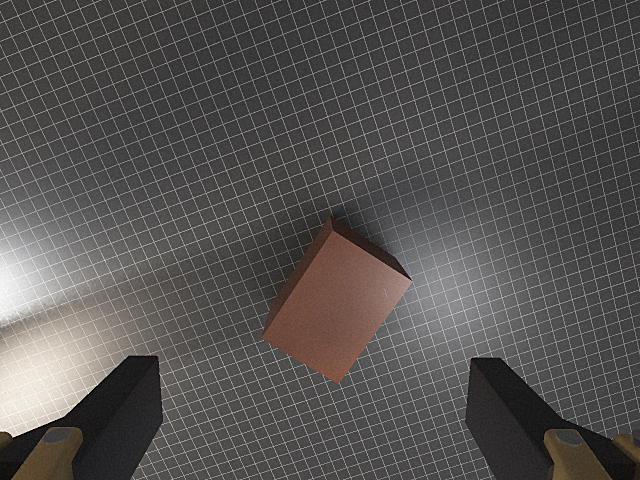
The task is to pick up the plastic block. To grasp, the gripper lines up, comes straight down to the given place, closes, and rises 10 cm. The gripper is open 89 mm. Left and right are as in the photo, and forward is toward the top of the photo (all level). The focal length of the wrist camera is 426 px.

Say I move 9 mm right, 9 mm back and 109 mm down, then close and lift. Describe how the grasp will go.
It's held firmly, and lifts cleanly.

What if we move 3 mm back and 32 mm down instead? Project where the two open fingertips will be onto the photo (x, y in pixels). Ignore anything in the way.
[192, 348] and [437, 349]

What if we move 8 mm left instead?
[132, 389] and [439, 391]

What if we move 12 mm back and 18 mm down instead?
[182, 393] and [446, 394]

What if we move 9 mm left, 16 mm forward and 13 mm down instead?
[143, 319] and [429, 321]
